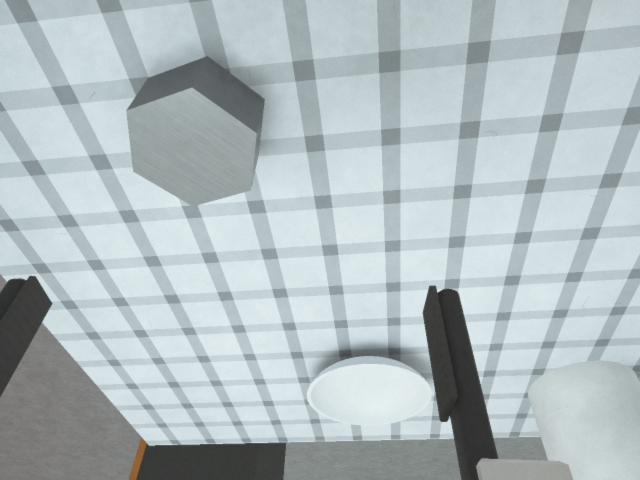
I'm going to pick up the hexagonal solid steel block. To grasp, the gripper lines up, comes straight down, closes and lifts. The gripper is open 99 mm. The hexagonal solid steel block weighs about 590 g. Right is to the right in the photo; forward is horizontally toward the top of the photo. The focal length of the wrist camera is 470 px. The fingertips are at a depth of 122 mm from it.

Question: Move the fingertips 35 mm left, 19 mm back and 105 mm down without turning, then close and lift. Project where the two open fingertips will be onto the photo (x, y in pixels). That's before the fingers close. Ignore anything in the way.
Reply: (89, 136) and (308, 140)

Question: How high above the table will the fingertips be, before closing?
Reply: 22 mm

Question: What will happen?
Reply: It's held firmly, and lifts cleanly.

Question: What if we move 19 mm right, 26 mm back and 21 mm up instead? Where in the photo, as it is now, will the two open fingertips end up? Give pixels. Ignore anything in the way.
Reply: (120, 413) and (493, 424)

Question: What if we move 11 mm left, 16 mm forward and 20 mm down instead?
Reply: (14, 192) and (382, 199)
